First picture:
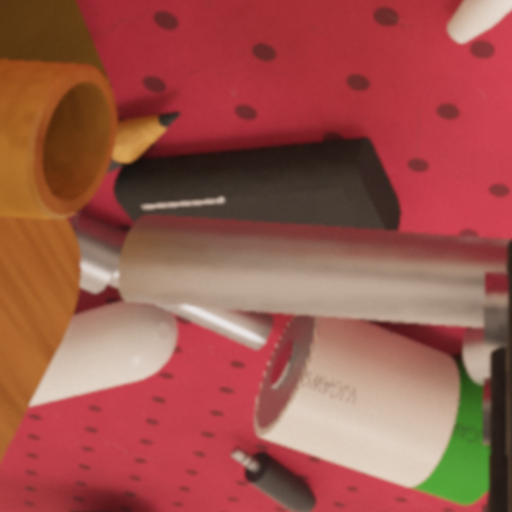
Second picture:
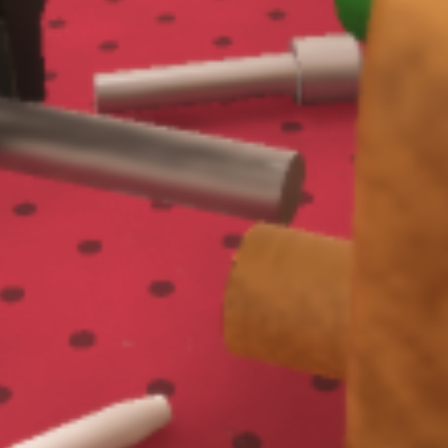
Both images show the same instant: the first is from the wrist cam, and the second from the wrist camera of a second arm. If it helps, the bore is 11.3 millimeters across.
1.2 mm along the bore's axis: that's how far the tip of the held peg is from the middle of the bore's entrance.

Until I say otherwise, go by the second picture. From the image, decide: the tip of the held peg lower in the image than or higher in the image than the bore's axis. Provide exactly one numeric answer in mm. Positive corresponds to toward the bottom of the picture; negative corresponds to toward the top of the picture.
-12
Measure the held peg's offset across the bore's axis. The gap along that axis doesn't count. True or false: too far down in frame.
False
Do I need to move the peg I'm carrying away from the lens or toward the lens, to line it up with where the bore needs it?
I need to move it toward the lens.
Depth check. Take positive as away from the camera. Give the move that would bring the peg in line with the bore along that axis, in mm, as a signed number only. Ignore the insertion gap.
-14
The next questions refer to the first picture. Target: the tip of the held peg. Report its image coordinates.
[139, 257]
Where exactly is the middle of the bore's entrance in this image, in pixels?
[79, 140]
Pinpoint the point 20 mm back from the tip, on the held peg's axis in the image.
[319, 269]
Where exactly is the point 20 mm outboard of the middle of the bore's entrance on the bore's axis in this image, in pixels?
[283, 153]
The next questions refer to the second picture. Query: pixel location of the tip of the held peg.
[292, 190]
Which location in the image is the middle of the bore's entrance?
[245, 288]
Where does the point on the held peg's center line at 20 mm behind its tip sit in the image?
[137, 159]
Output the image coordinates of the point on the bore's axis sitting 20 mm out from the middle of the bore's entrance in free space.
[79, 251]
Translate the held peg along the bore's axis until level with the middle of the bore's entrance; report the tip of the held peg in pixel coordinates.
[302, 191]
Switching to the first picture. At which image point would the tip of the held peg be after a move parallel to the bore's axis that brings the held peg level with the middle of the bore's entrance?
[128, 256]
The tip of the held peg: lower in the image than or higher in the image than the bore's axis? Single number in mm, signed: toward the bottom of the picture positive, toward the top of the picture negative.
11
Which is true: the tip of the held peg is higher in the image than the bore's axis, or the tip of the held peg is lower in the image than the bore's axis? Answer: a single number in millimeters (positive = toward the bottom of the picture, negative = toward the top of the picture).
11
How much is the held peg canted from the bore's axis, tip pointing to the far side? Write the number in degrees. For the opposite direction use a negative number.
0
